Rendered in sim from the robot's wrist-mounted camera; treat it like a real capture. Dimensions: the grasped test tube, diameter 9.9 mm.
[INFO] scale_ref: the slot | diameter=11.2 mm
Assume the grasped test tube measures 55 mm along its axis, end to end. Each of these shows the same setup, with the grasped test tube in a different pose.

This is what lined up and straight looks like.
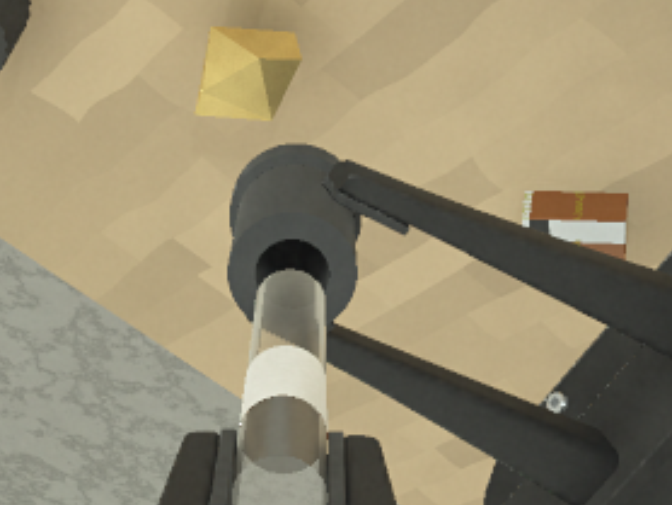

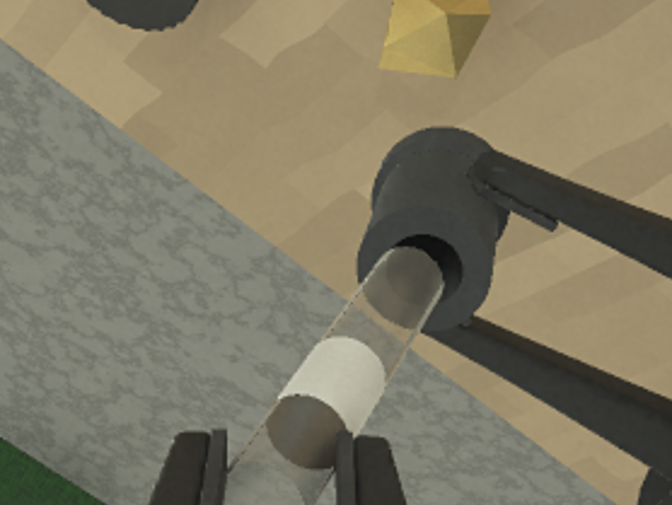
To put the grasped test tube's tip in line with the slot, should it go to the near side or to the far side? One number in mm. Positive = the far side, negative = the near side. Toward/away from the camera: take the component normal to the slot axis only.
+1.3
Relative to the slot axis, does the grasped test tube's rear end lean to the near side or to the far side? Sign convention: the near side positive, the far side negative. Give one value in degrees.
-5
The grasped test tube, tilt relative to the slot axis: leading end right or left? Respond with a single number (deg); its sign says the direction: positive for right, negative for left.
+10
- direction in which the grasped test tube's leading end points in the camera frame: [0.35, -0.44, 0.83]
